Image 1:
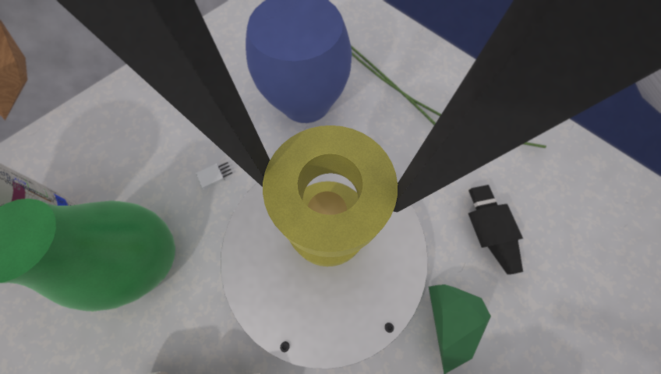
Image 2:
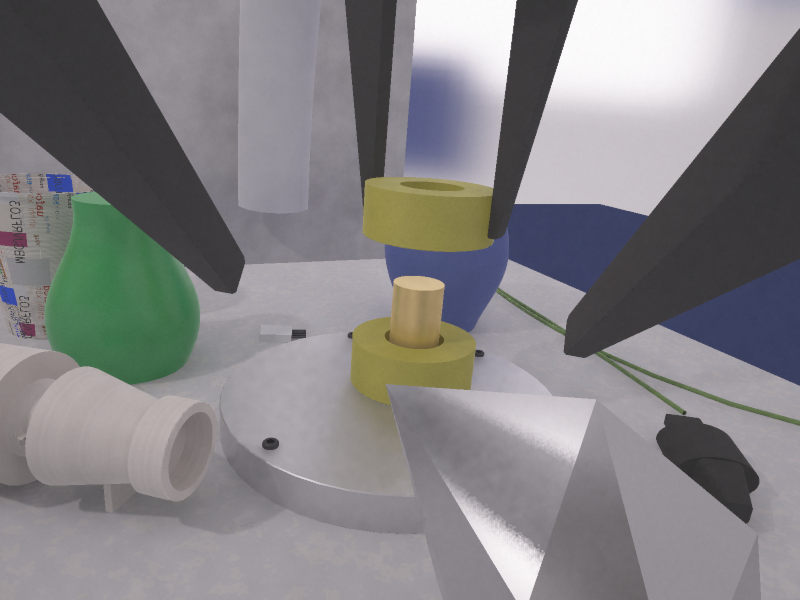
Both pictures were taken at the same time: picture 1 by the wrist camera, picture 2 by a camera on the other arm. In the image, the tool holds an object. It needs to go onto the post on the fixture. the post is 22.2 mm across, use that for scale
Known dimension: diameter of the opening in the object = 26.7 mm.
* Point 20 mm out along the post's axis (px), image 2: [423, 237]
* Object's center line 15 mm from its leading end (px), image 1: [330, 188]

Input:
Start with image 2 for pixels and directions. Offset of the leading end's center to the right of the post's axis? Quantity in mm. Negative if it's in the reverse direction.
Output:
+2

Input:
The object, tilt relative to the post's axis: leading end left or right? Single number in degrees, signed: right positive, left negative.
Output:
0
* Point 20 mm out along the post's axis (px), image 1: [326, 198]
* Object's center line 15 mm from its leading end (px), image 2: [430, 200]
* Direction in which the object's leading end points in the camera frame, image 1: [0.00, 0.34, 0.94]
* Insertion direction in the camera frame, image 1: [0.00, 0.34, 0.94]
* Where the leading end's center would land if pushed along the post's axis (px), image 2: [423, 283]
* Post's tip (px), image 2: [419, 282]
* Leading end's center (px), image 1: [330, 198]
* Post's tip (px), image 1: [327, 209]
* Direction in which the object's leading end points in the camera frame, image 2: [-0.07, 0.95, 0.31]
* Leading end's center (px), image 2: [427, 235]
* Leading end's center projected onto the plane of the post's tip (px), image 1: [330, 210]

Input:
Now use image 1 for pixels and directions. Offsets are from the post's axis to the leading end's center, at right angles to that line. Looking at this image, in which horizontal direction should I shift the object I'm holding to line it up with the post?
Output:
To the left.

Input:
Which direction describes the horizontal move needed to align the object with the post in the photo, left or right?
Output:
Left
